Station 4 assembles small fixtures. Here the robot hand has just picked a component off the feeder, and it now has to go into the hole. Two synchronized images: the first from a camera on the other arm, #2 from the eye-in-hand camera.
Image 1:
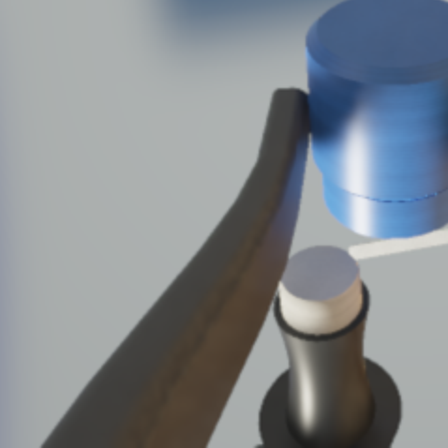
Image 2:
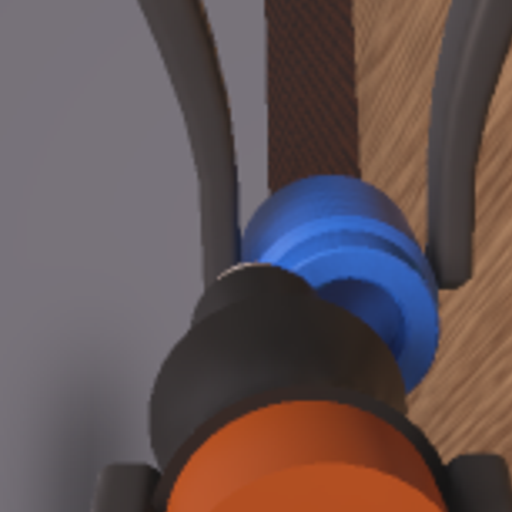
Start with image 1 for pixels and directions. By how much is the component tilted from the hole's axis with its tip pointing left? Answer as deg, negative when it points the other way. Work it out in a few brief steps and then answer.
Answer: Tip at (319, 271)
30 mm back along its center line: (329, 397)
If it were straight, that would be at (326, 391)
The difference has a component of 3.1 px right
At about 5.44 px/mm, that's 3.1 / 5.44 = 0.6 mm
Its back end leans asin(0.6 / 30) = 1° that way, so its tip points left
So: 1
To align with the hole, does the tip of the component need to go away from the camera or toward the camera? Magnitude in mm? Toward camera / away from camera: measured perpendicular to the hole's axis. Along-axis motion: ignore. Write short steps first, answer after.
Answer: Image 1: tip at (319, 271), hole at (395, 189)
Image 2: tip at (256, 313), hole at (349, 335)
Let g be the gap along the axis, d the offset away from image 1's camera, and s the offset to the right in image 1
s ≈ -13.4 mm
In image 1 it looks 13.5 mm out along the axis: 0.76 g - 0.64 d - 0.04 s = 13.5
In image 2 it looks -6.1 mm out along the axis: 0.39 g + 0.87 d + 0.29 s = -6.1
Solving: g = 10.8 mm, d = -7.4 mm
So: away, 7.4 mm
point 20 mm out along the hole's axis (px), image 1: (396, 274)
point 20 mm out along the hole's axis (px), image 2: (368, 398)
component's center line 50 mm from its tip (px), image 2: (295, 489)
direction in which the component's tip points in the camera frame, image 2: [-0.13, -0.30, 0.94]
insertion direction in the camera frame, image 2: [-0.11, -0.35, 0.93]
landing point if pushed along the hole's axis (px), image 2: (252, 283)
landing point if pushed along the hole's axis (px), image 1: (316, 222)
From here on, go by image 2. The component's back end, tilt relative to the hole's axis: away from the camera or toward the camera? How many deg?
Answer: toward, 2°
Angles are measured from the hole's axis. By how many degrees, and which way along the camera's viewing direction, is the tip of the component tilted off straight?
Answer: 2° away from the camera
